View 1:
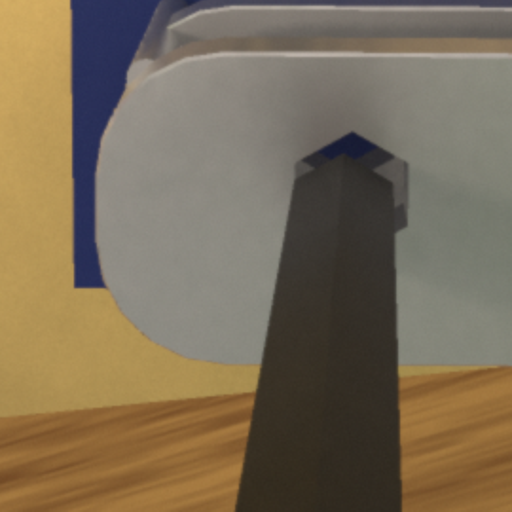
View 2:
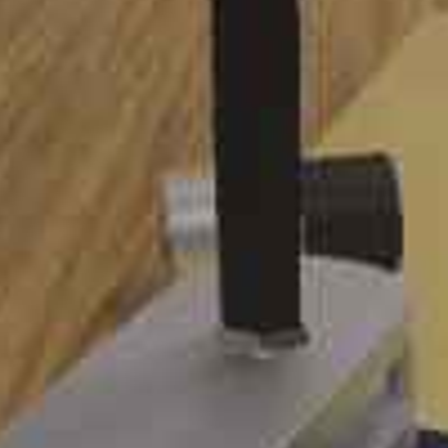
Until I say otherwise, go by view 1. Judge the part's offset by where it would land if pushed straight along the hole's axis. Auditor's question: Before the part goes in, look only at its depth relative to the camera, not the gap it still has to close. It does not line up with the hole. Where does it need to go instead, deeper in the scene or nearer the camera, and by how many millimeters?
Nearer the camera, 0.7 mm
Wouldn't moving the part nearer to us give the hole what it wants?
Yes
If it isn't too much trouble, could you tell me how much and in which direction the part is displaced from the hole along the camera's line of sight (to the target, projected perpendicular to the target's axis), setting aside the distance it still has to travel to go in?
0.7 mm away from the camera
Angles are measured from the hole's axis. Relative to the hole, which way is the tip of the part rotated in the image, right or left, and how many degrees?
Right, 4 degrees
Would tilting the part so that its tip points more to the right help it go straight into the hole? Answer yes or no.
no
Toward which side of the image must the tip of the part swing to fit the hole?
Left
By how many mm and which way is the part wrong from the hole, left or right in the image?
1.2 mm left
